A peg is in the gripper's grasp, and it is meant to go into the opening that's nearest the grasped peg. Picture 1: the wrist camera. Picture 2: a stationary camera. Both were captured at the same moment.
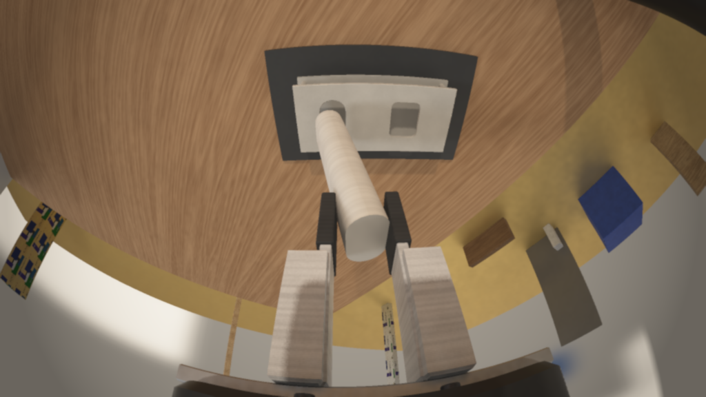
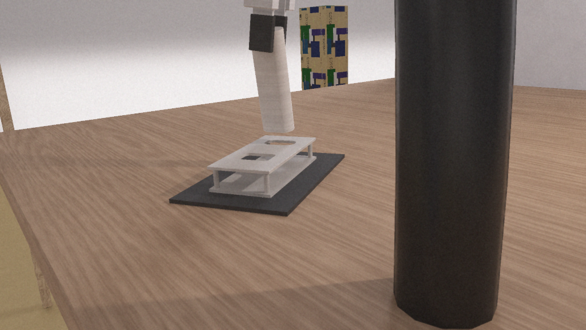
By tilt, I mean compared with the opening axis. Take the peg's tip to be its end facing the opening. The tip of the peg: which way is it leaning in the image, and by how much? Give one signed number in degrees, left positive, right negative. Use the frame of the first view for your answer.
12°

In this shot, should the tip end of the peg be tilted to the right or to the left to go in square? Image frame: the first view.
It should be tilted to the right.

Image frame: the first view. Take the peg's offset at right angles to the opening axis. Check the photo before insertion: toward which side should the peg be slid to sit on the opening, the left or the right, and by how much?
The right, 2 mm

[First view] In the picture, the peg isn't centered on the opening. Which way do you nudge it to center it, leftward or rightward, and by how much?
Rightward, 2 mm

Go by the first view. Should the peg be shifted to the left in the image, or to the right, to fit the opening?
It should be shifted to the right.

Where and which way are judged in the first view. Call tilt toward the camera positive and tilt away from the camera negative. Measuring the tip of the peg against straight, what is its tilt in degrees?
-2°

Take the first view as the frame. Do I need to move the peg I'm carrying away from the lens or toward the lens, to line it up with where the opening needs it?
I need to move it toward the lens.

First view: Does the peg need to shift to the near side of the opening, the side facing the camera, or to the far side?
near

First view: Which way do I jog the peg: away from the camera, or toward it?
toward
